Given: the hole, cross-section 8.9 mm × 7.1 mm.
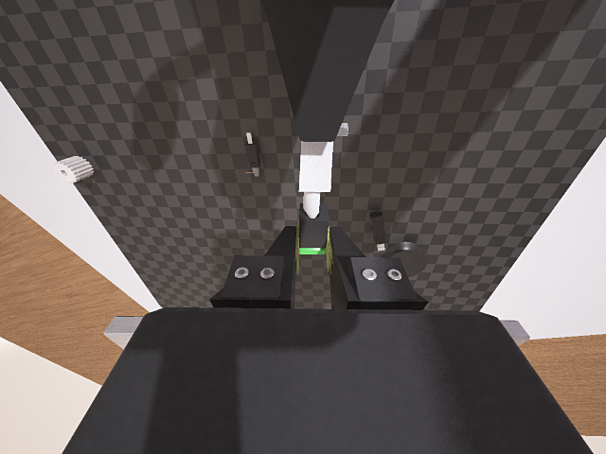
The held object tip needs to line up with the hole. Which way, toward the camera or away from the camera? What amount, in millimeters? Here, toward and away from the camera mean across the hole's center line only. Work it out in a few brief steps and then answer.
Tip at (312, 215), hole at (313, 211)
Gap along the axis ≈ 0.2 mm
Pushed straight in, it lands at (312, 216)
Its miss has a component of 4.4 px toward the camera
Scale that way ≈ 1.29 px/mm
Offset = 4.4 / 1.29 = 3.4 mm
Final answer: Away, 3.4 mm
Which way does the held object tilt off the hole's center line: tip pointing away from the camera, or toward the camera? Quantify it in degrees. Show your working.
If it were straight, the held object would be seen about 52° from end-on
It's seen about 52° from end-on
Its back end leans 52 - 52 = 0°
Final answer: 0°
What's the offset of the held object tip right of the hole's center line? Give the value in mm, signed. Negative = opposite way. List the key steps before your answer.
Tip at (312, 215), hole at (313, 211)
Gap along the axis ≈ 0.2 mm
Pushed straight in, it lands at (312, 216)
Its miss has a component of 1.0 px left
Scale that way ≈ 2.12 px/mm
Offset = 1.0 / 2.12 = 0.5 mm
Final answer: -0.5
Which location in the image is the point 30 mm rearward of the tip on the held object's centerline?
(315, 152)
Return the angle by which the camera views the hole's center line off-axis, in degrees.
53°
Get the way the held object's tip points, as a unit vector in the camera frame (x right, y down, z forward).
[-0.02, 0.75, 0.66]
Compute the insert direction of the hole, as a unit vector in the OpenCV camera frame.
[-0.02, 0.75, 0.66]
